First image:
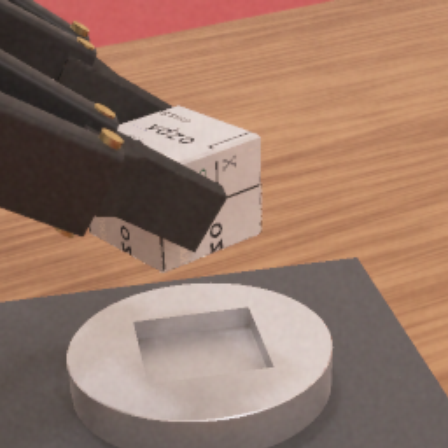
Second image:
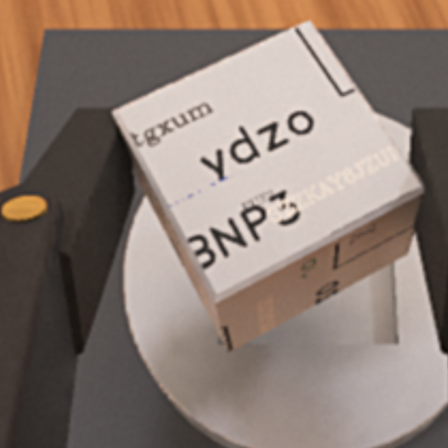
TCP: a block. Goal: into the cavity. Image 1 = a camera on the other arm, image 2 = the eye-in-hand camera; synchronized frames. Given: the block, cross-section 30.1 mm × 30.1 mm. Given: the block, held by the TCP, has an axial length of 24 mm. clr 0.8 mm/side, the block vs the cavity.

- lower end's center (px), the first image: (174, 234)
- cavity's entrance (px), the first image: (200, 343)
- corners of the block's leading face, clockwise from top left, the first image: (93, 235), (184, 201), (257, 234), (163, 273)
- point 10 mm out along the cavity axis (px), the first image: (198, 308)
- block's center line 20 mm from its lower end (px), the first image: (169, 153)
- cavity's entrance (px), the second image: (307, 258)
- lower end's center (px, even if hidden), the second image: (271, 220)
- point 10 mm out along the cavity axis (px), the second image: (308, 238)
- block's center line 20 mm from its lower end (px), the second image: (267, 161)
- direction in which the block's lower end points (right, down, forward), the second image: [0.00, 0.46, 0.89]
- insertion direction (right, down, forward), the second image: [0.00, 0.46, 0.89]
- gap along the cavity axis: 28 mm
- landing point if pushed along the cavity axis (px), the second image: (275, 280)
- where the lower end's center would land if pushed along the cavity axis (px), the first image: (181, 334)
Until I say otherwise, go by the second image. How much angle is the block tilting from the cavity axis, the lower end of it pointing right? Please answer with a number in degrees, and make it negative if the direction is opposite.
0
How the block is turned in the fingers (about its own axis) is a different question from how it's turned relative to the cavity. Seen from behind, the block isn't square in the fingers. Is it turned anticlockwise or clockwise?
anticlockwise
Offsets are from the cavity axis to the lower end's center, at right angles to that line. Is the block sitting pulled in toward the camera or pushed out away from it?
Pulled in toward the camera, 4 mm.
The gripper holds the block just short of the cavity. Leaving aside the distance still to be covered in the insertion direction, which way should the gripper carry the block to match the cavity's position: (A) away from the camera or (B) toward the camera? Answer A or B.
A
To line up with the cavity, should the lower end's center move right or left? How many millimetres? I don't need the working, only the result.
right, 6 mm
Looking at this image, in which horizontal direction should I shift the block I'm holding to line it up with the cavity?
To the right.
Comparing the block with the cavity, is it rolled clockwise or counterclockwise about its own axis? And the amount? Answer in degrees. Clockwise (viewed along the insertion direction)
counterclockwise, 29°
